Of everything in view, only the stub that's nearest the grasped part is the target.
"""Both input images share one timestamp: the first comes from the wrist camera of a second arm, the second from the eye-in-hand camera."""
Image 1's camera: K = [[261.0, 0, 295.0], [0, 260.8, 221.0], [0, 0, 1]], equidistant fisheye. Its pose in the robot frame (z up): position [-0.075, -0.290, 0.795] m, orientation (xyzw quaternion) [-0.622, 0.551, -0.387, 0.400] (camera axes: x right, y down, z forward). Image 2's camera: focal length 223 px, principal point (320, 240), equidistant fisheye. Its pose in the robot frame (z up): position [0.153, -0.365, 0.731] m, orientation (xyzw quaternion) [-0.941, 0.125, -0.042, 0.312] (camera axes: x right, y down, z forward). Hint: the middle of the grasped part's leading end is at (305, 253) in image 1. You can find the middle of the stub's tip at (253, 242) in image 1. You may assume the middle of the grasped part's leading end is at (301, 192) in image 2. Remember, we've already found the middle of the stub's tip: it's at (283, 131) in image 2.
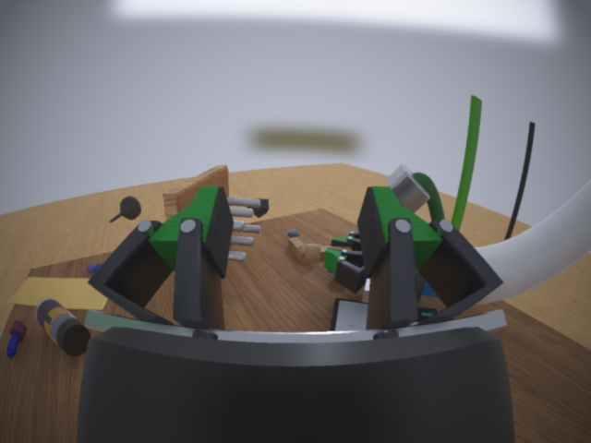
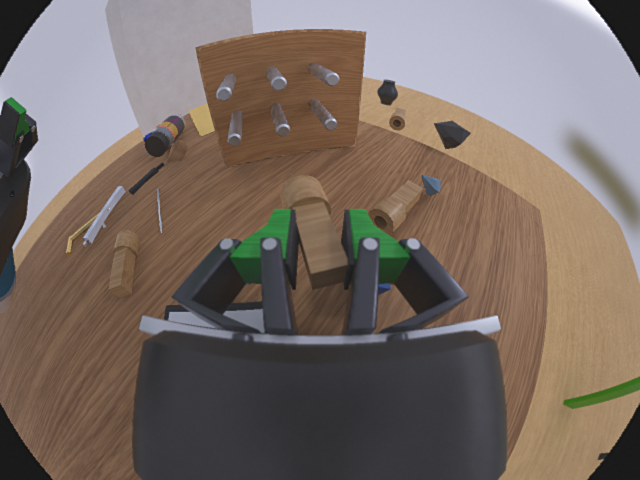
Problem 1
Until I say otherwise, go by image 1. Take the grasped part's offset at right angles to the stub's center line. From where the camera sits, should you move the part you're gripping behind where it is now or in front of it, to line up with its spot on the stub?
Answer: In front
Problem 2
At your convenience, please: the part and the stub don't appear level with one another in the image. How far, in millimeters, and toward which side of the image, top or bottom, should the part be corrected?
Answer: Toward the top, 7.1 mm
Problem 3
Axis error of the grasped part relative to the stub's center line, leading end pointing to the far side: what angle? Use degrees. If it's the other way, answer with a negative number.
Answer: 1
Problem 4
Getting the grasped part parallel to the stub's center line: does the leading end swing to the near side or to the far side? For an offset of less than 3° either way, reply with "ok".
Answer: ok
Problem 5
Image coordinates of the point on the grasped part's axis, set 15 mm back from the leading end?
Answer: (319, 253)
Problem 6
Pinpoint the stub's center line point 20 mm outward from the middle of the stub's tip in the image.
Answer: (271, 243)
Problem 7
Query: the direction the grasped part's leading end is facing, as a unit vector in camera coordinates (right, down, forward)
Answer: [-1.00, -0.04, 0.08]
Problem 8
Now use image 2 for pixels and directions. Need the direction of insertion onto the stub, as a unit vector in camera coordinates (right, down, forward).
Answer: [-0.26, -0.77, 0.58]
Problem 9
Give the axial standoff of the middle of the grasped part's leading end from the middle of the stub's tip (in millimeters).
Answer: 55.5
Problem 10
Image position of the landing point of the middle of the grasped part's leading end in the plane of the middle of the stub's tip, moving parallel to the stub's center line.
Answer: (284, 141)
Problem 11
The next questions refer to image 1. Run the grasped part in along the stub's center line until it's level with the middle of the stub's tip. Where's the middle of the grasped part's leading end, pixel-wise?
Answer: (253, 248)
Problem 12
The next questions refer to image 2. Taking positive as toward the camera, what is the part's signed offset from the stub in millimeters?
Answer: -8.0 mm
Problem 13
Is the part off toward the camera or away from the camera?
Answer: away from the camera
